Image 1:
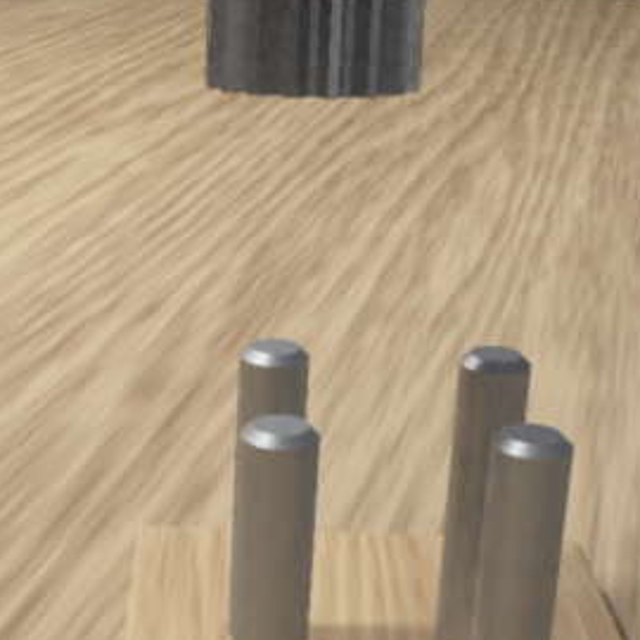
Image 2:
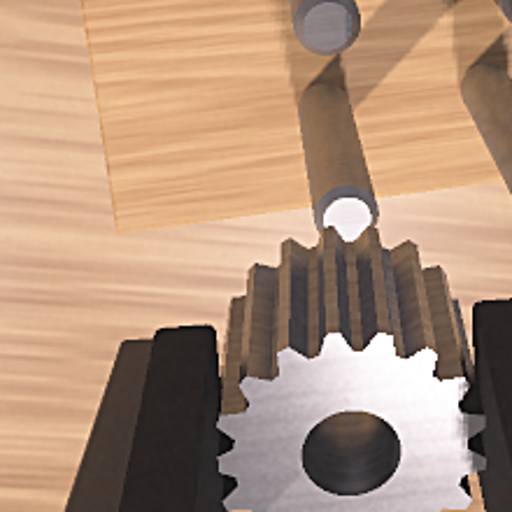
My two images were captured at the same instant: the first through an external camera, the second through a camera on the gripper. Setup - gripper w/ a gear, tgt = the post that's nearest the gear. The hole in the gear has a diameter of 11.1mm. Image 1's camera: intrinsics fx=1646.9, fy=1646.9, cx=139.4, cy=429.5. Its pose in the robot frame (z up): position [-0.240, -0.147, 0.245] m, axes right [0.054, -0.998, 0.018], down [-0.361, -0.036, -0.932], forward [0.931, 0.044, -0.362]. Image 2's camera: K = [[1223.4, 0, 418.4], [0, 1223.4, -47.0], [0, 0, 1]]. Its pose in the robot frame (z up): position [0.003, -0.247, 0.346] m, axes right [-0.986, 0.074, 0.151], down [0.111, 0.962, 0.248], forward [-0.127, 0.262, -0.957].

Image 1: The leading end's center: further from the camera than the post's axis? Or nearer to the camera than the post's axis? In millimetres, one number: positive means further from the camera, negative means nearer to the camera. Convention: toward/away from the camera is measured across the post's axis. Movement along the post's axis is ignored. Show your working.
Image 1: leading end at (312, 87), post at (275, 346)
Image 2: leading end at (344, 331), post at (347, 219)
Let g be the gap along the axis, d the offset away from image 1's camera, and s the offset to the right in image 1
s ≈ 3.4 mm
In image 1 it looks 37.0 mm out along the axis: 0.95 g + 0.31 d = 37.0
In image 2 it looks -3.3 mm across the axis (right is positive): -0.99 d + 0.14 s = -3.3
Solving: g = 37.7 mm, d = 3.8 mm
Answer: 3.8

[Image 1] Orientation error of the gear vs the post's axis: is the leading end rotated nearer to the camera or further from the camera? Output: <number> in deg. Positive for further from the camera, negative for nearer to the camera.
-3
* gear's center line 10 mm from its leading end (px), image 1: (314, 15)
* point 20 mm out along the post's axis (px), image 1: (281, 214)
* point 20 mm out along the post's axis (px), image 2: (360, 282)
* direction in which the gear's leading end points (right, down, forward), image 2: [-0.09, -0.27, 0.96]
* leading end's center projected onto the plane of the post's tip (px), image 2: (322, 202)
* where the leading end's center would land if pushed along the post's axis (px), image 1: (298, 339)
